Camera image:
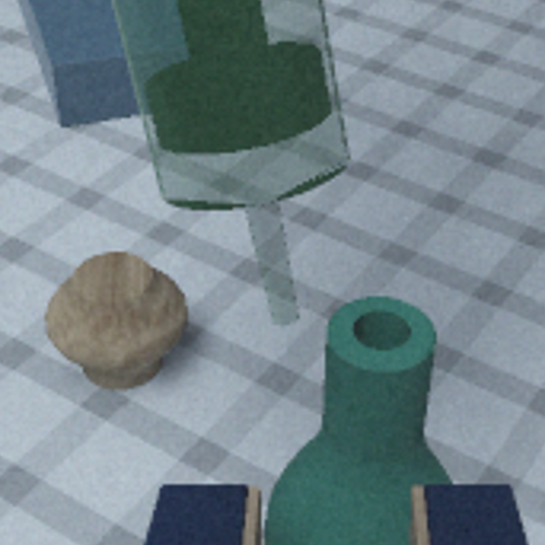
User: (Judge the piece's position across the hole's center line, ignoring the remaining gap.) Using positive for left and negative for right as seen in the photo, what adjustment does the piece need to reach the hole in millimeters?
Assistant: -10.7 mm

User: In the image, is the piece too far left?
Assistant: Yes

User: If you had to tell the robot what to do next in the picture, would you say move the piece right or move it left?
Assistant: I'd say move it right.

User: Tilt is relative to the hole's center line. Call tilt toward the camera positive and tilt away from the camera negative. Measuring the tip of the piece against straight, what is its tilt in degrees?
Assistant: +15°

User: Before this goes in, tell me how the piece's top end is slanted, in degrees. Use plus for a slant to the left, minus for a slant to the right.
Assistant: +12°
